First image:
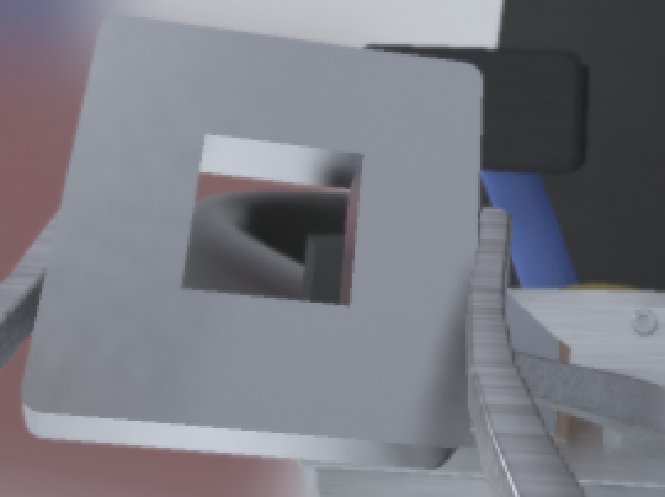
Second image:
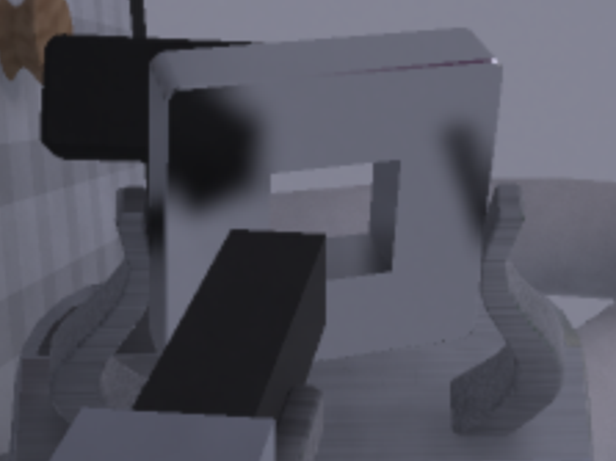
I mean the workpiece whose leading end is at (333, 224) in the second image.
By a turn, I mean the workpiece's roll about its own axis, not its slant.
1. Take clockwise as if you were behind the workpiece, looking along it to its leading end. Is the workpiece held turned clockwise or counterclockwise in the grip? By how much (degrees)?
Counterclockwise, 2°
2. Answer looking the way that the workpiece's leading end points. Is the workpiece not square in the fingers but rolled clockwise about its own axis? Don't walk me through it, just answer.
No
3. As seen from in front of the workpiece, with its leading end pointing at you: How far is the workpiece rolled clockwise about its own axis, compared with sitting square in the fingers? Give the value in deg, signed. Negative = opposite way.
2
